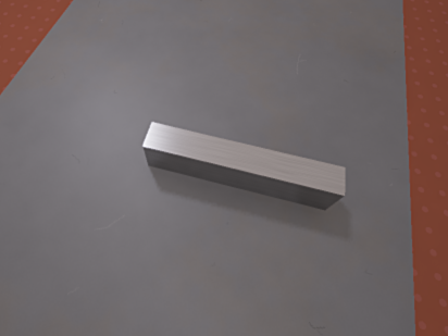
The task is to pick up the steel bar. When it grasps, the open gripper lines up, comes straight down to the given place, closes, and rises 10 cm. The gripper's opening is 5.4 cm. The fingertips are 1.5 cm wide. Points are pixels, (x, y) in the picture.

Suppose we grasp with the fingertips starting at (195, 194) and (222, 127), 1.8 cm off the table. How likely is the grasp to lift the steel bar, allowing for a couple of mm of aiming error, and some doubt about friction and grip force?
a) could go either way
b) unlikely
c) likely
c
